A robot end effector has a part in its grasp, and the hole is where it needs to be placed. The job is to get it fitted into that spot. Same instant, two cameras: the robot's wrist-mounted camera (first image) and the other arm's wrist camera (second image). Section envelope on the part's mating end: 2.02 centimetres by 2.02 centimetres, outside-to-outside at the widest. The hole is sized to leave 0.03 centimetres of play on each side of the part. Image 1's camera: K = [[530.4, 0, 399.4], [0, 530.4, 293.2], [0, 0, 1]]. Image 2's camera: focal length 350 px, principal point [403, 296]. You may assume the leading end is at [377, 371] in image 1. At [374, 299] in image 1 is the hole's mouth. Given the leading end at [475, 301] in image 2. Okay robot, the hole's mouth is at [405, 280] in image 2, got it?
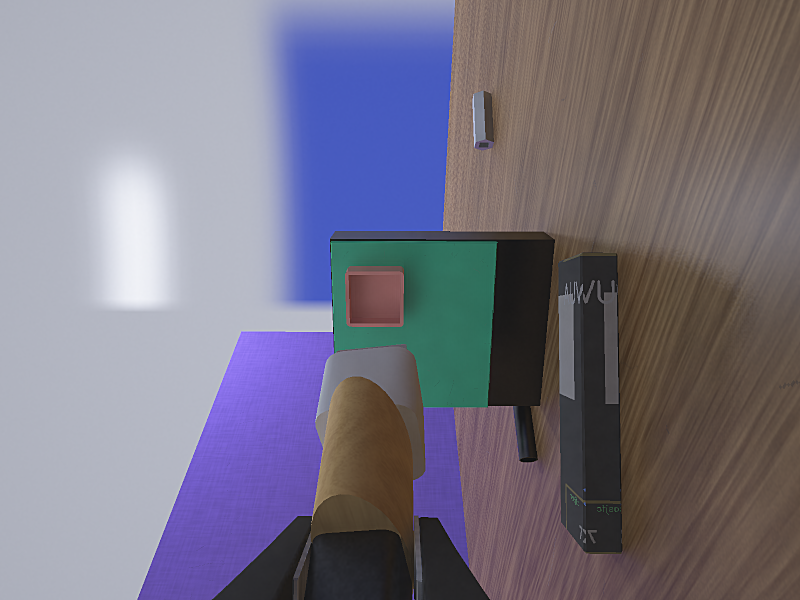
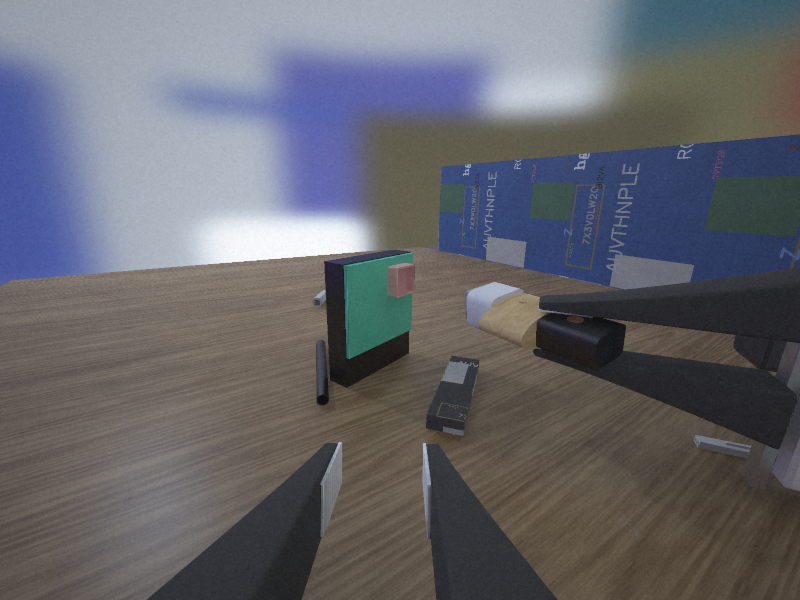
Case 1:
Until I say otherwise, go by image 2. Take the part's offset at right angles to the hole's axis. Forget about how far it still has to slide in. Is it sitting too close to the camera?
Yes

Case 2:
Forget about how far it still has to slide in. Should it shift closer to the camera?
No

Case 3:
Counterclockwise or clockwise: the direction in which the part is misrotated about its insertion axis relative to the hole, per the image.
counterclockwise

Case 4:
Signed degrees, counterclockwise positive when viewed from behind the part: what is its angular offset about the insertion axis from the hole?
+8

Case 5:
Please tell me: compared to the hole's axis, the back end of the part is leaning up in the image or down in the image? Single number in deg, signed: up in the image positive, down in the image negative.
-5

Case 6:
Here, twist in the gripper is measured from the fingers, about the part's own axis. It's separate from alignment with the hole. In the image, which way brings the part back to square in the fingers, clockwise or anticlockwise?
clockwise

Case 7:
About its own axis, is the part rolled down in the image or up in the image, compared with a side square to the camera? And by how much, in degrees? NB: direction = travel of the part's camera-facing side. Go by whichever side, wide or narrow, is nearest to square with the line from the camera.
30° down

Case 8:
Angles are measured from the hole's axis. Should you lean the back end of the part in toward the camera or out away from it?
away

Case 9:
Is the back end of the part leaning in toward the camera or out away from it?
toward

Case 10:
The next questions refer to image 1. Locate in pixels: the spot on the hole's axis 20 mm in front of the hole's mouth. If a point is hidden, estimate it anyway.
[371, 316]

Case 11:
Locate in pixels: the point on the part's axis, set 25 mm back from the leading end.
[372, 439]

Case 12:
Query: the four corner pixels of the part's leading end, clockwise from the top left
[338, 350], [405, 343], [413, 391], [351, 396]

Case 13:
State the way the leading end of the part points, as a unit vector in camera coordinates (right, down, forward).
[0.01, -0.58, 0.81]

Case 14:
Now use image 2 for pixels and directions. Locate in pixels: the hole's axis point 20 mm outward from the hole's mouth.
[427, 284]

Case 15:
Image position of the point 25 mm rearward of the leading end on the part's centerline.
[504, 311]

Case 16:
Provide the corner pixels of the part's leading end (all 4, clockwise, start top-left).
[464, 291], [485, 284], [486, 309], [466, 318]

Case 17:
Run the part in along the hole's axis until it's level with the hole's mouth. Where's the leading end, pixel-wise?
[403, 286]

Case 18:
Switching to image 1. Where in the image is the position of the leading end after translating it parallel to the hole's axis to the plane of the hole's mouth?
[384, 305]
